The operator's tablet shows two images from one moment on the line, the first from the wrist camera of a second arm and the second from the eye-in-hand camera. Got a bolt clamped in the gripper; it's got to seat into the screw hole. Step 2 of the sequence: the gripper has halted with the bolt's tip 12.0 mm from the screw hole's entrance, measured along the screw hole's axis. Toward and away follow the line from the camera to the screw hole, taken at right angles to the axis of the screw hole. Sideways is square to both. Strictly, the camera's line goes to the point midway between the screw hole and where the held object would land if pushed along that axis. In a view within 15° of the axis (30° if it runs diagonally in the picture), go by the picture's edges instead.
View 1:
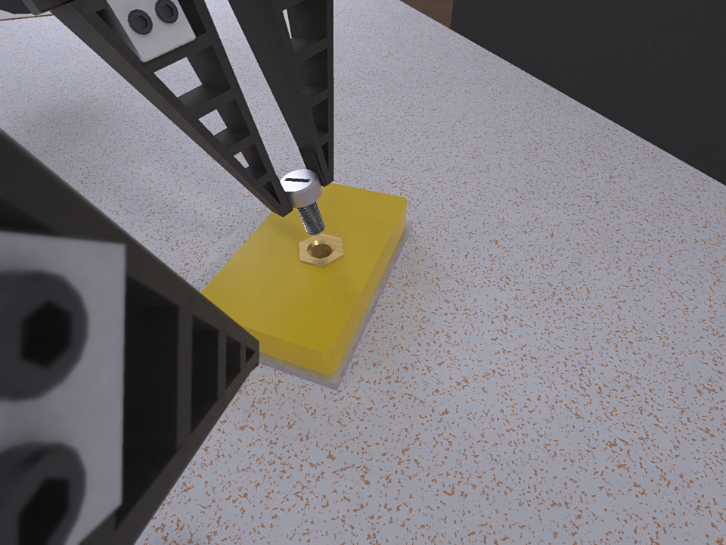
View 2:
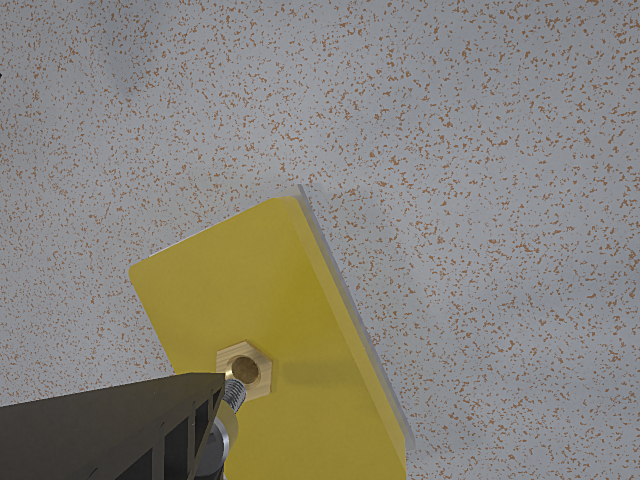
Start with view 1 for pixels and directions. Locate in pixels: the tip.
(316, 229)
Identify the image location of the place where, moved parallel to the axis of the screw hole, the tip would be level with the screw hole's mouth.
(318, 247)
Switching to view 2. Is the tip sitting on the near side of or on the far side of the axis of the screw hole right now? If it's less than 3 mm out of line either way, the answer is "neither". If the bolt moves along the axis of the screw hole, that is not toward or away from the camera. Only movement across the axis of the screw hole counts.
neither
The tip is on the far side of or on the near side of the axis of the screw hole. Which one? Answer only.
near side
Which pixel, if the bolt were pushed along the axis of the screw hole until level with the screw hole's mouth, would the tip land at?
(247, 373)
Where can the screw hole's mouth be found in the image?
(243, 372)
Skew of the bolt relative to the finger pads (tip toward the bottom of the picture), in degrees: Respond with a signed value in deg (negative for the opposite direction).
0
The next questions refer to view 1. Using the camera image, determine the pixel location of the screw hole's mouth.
(320, 248)
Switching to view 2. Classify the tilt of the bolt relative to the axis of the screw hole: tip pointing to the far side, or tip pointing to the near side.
far side
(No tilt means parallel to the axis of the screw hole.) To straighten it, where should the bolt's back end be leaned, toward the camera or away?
It should be leaned away from the camera.
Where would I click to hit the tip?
(233, 391)
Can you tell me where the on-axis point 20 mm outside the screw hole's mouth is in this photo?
(217, 404)
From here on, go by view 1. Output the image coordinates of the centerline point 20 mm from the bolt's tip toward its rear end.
(304, 198)
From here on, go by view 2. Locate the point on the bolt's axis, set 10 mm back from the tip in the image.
(222, 405)
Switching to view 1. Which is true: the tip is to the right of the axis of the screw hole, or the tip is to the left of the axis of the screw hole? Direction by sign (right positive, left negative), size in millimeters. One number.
-1
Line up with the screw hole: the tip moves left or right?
right
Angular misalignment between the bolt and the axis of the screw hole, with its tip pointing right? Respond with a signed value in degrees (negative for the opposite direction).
+10
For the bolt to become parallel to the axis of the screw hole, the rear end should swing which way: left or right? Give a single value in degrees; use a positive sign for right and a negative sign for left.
+10
